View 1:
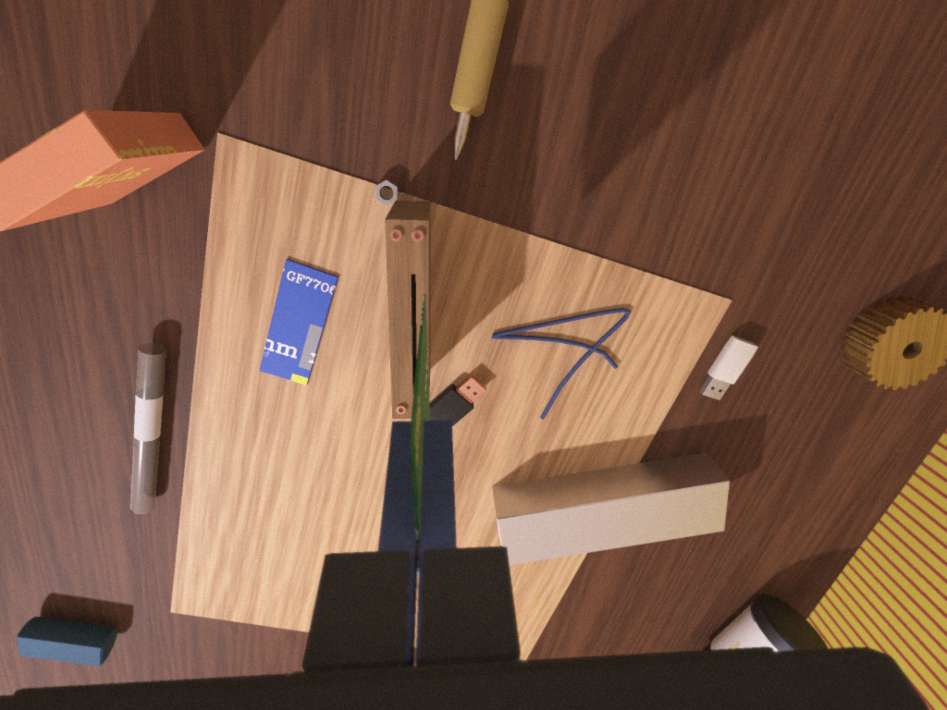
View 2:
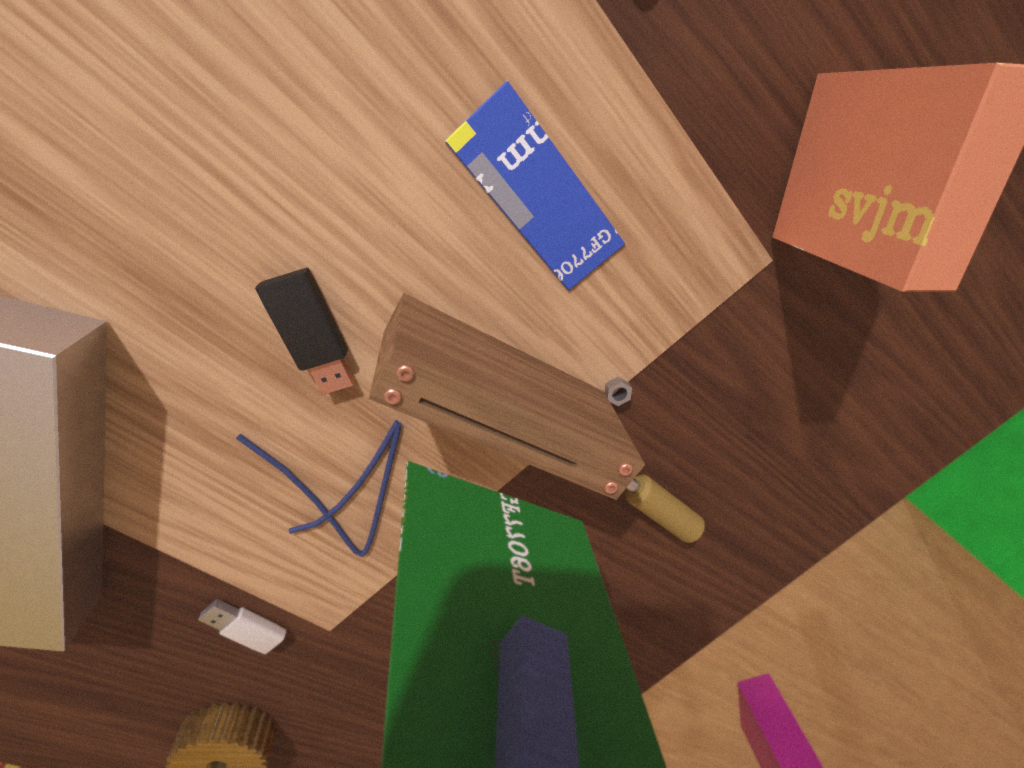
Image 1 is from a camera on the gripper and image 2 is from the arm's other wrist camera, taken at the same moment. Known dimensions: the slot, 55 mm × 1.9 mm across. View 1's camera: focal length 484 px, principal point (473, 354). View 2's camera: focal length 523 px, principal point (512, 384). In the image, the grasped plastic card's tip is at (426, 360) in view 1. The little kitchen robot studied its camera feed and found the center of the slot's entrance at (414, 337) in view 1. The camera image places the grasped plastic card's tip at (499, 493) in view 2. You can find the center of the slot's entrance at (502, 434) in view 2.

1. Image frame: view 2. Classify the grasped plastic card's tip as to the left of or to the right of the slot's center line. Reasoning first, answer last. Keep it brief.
Tip at (499, 493), slot at (502, 434)
Gap along the axis ≈ 21.0 mm
Pushed straight in, it lands at (492, 448)
Its miss has a component of 12.1 px to the left
Scale that way ≈ 3.28 px/mm
Offset = 12.1 / 3.28 = 3.7 mm
Answer: left

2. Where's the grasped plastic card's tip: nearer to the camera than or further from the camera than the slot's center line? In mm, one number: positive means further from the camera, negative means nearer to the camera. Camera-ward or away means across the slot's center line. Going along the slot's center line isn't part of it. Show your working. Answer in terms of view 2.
View 2: tip at (499, 493), slot at (502, 434)
View 1: tip at (426, 360), slot at (414, 337)
Let g be the gap along the axis, d the offset away from view 2's camera, and s the offset to the right in view 2
s ≈ -3.7 mm
In view 2 it looks 15.5 mm out along the axis: 0.57 g + 0.82 d + 0.02 s = 15.5
In view 1 it looks 8.0 mm out along the axis: 0.4 g - 0.65 d - 0.65 s = 8.0
Solving: g = 21.1 mm, d = 4.4 mm
Answer: 4.4
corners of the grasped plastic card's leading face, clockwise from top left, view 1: (423, 296), (425, 296), (429, 417), (427, 417)
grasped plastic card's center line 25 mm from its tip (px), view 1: (424, 393)
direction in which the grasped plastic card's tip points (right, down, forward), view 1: [-0.06, -0.43, 0.90]
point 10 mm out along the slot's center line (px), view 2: (506, 454)
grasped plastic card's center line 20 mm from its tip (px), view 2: (508, 548)
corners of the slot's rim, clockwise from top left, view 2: (422, 397), (576, 463), (573, 467), (419, 403)
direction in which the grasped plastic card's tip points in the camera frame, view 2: [-0.12, -0.48, 0.87]
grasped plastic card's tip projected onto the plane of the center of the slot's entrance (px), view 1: (427, 338)
